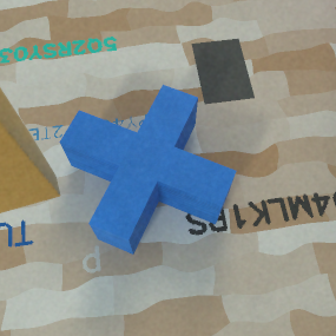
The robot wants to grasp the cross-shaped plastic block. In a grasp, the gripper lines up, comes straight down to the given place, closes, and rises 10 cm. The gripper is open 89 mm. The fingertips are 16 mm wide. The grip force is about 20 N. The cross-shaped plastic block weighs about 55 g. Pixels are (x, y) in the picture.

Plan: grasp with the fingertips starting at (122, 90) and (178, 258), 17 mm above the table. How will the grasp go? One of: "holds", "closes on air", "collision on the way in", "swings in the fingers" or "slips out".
holds
